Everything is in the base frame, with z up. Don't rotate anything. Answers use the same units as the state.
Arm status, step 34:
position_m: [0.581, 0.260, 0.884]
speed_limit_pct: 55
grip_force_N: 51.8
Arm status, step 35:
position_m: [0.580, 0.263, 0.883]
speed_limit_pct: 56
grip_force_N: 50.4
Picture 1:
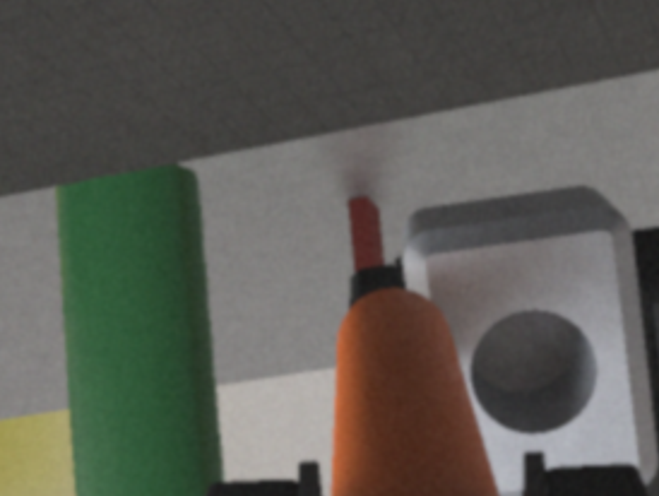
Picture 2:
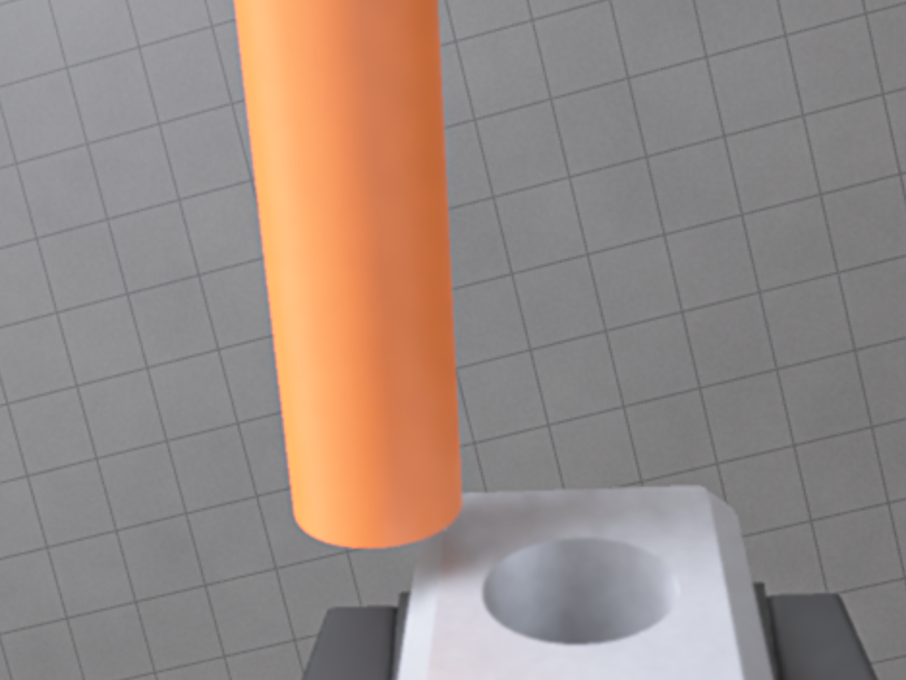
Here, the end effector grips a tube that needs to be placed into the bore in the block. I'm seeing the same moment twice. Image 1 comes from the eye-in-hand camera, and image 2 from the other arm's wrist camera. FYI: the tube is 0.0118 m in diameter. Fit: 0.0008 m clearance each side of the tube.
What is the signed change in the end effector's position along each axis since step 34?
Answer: [-0.001, 0.003, -0.001]
